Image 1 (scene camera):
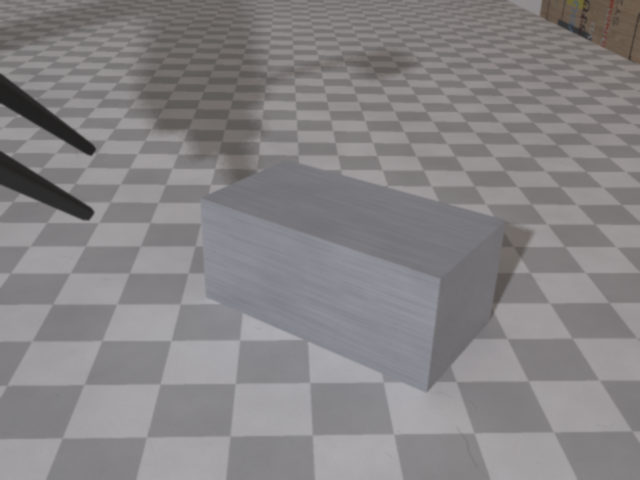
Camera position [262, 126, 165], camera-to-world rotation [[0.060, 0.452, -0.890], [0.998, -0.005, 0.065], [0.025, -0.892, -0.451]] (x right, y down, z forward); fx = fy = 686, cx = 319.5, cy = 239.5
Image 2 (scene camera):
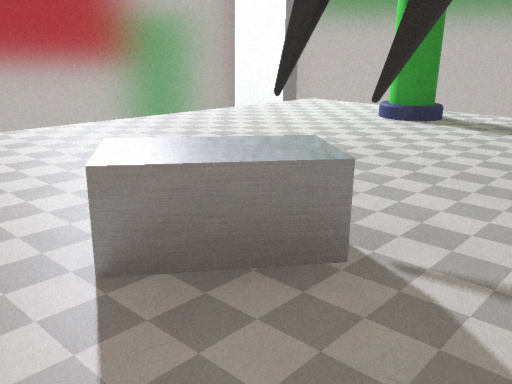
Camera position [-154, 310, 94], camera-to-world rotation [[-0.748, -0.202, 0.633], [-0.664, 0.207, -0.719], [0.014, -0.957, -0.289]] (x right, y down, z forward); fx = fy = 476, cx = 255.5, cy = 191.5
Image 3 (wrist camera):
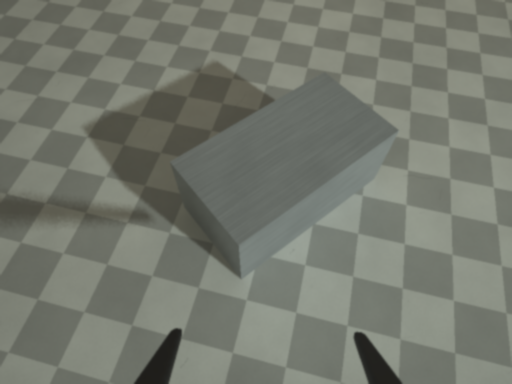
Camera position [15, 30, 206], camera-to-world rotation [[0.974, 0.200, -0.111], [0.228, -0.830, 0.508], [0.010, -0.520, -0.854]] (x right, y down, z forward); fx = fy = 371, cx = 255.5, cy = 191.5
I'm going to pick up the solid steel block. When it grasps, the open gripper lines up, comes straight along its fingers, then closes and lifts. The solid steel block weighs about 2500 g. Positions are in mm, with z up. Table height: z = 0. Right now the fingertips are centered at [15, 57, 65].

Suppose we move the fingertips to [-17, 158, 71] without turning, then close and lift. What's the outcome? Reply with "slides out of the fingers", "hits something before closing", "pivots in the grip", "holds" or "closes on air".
closes on air

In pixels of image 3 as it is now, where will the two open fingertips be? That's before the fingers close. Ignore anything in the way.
[185, 105] and [310, 107]

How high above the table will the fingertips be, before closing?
71 mm
